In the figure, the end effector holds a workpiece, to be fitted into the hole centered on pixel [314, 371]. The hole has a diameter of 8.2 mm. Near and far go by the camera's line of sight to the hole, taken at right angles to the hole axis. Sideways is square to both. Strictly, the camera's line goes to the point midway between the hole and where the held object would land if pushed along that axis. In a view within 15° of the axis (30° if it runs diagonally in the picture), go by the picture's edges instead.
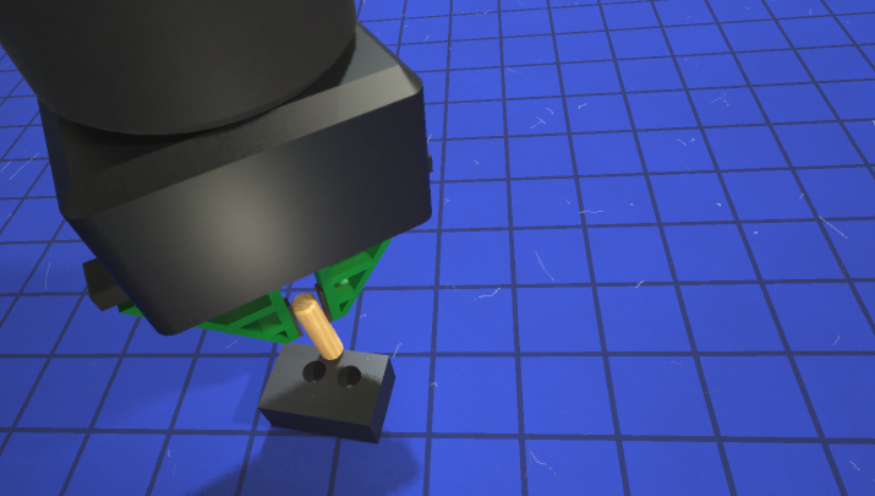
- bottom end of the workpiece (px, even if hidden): [332, 350]
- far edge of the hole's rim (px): [309, 362]
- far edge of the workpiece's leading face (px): [329, 343]
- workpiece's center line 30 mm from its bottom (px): [303, 303]
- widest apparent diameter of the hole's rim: 25 px
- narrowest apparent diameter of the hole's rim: 20 px
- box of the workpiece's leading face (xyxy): [323, 342, 341, 358]
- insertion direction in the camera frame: [0.10, 0.60, 0.80]
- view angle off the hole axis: 33 degrees
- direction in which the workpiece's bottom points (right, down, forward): [0.15, 0.57, 0.81]
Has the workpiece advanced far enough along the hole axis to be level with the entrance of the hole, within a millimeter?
yes
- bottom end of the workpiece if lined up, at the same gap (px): [313, 370]
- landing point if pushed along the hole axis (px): [333, 351]
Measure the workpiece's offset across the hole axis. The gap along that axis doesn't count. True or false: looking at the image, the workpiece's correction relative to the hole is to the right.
False
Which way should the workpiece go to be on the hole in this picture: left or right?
left
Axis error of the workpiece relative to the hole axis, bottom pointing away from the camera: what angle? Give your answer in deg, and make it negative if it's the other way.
0
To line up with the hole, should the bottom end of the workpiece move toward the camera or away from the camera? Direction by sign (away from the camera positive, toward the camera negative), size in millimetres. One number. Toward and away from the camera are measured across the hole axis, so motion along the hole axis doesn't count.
-3.7
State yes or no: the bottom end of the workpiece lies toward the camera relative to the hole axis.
no
